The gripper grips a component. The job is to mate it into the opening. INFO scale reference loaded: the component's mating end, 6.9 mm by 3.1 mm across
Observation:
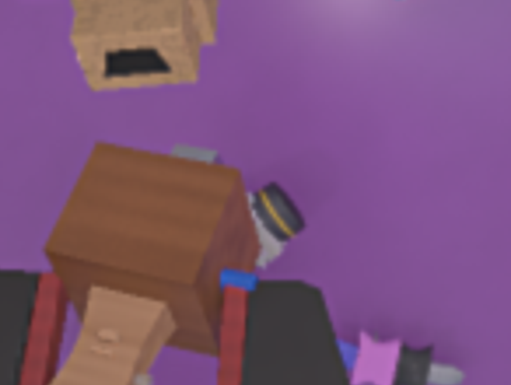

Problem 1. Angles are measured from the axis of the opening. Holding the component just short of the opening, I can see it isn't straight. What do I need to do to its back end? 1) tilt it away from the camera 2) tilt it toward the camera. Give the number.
2
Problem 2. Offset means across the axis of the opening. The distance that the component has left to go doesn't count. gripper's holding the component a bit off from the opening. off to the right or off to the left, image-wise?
to the right
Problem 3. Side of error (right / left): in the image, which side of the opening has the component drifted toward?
Right
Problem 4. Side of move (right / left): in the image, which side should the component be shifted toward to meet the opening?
Left
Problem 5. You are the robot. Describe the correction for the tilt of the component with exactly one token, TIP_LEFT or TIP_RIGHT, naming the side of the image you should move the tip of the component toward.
TIP_LEFT
